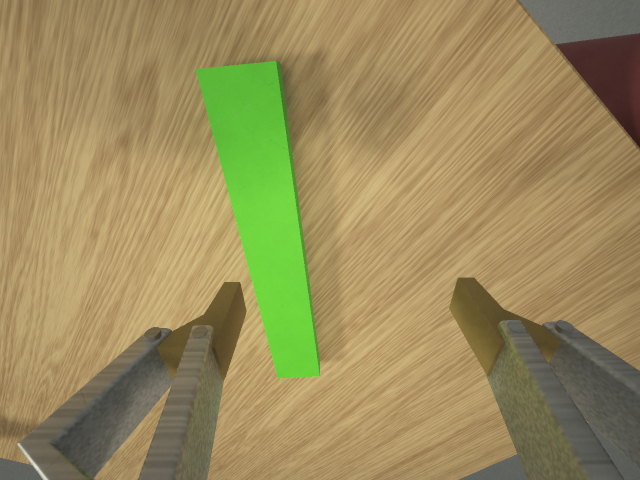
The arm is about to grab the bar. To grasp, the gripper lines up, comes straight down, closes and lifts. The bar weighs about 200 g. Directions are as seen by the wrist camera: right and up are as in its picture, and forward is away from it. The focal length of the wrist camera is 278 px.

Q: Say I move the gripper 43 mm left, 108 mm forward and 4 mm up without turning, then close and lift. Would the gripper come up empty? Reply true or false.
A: false
